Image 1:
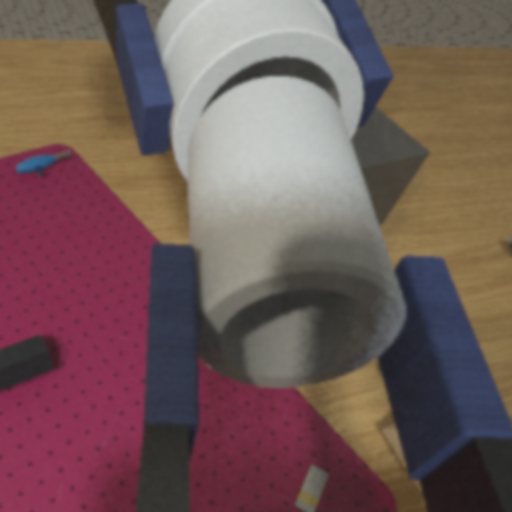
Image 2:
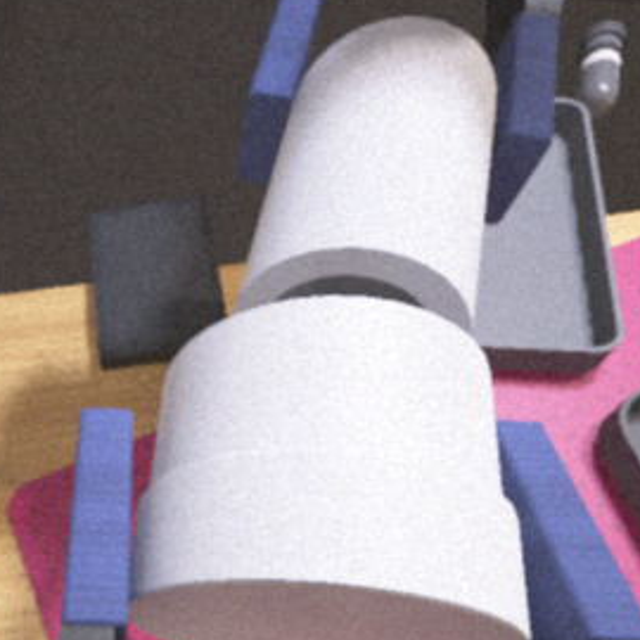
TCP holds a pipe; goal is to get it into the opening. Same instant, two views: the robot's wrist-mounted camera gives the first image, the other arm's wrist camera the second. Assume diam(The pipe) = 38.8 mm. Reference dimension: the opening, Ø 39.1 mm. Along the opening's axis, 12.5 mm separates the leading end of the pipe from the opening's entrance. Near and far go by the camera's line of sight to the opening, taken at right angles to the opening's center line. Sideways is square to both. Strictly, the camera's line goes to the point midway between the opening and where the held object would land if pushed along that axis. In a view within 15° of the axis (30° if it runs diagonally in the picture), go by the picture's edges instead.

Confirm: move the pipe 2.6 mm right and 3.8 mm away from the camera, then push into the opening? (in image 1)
No. Swing the pipe's back end 7 degrees right and 4 degrees away from the camera, pivoting on its leading end. Then make that move, and push it straight in.
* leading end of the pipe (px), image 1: (264, 153)
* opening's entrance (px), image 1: (267, 131)
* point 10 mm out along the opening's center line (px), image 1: (276, 153)
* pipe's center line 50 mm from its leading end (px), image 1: (290, 308)
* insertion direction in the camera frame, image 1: [-0.12, -0.81, 0.57]
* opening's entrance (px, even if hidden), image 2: (313, 400)
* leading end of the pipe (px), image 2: (343, 336)
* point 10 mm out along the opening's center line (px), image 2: (315, 352)
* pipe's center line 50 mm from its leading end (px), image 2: (381, 142)
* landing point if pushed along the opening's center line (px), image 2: (342, 397)
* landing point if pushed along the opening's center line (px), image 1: (253, 125)
